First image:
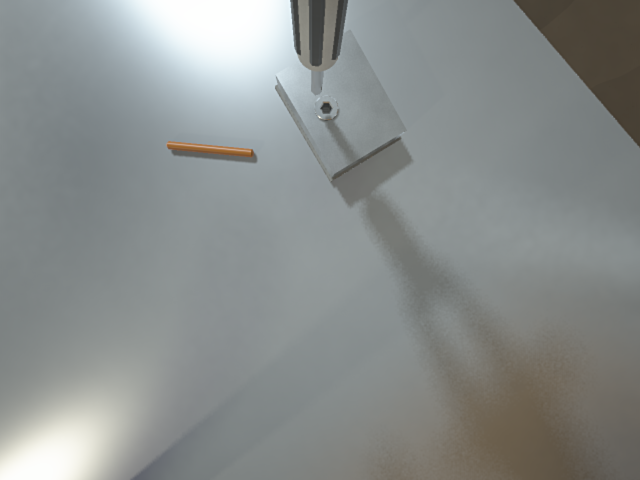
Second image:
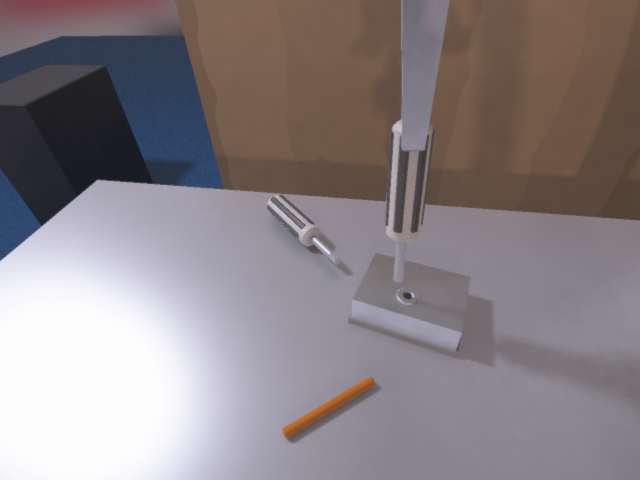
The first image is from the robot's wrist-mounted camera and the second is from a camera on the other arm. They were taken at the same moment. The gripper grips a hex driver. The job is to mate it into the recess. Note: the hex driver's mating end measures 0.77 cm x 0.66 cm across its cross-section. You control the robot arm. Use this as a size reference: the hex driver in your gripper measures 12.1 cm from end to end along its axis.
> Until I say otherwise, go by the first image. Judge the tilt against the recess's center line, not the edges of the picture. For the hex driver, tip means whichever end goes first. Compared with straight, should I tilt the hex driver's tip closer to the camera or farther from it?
Farther from the camera.
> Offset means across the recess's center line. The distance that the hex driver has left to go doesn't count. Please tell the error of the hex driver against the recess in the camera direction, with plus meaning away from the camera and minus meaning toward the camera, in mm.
+4.7 mm
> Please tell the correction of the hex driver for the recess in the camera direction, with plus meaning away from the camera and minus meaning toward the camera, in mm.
-4.7 mm
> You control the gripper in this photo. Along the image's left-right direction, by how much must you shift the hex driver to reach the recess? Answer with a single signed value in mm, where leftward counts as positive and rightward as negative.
-8.3 mm
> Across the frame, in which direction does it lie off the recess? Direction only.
left
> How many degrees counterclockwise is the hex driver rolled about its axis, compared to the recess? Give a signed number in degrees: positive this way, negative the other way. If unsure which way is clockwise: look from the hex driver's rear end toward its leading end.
14
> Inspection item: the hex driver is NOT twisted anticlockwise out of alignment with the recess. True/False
False
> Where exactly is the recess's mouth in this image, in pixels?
[326, 107]
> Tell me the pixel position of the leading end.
[316, 90]
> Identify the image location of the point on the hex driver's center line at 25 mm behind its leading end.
[317, 70]
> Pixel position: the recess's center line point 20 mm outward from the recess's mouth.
[328, 96]
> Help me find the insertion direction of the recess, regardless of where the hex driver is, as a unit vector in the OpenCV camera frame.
[-0.04, -0.06, 1.00]
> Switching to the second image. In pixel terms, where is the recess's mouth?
[407, 295]
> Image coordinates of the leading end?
[398, 280]
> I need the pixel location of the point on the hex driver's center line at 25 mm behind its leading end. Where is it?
[400, 254]
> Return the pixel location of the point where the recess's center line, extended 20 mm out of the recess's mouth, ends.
[411, 276]
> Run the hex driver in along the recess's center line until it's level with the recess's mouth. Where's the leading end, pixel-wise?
[396, 295]
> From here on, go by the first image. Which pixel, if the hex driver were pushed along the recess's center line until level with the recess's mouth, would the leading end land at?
[316, 99]
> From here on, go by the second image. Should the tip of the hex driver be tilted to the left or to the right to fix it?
The tip should be tilted to the left.
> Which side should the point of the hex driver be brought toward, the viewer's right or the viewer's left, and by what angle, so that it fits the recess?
The viewer's left, 3°
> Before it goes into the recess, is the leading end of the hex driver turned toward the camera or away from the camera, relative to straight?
toward
